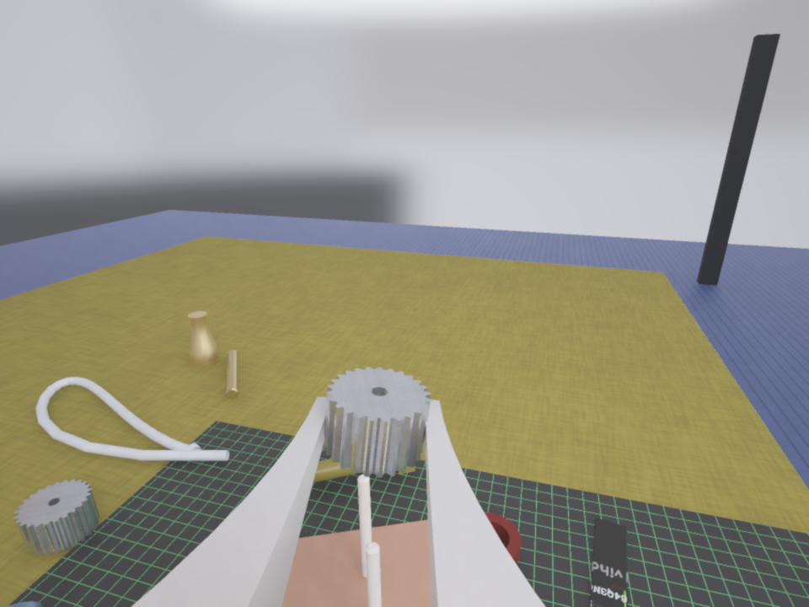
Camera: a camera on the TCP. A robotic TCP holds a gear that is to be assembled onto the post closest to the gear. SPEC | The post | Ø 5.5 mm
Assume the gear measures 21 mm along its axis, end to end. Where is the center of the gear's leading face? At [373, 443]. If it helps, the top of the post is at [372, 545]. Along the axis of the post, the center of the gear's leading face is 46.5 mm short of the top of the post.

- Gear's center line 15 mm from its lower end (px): [377, 406]
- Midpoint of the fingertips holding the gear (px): [378, 405]
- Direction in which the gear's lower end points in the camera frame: [-0.11, 0.94, 0.33]
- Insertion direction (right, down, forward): [0.00, 0.93, 0.36]
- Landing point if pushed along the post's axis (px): [377, 541]
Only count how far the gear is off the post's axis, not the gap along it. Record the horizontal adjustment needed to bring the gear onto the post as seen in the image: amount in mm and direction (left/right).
1.9 mm left
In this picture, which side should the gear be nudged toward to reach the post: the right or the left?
It should be nudged toward the left.
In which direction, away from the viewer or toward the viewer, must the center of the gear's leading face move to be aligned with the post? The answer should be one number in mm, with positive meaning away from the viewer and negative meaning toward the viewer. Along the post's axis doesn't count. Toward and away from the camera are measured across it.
-1.9
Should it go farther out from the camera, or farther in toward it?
Farther in toward the camera, 1.9 mm.
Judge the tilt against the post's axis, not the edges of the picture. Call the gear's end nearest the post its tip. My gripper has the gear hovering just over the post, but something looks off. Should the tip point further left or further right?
Further right.
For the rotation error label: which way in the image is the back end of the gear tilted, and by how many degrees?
Right, 7°
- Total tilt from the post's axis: 7 degrees
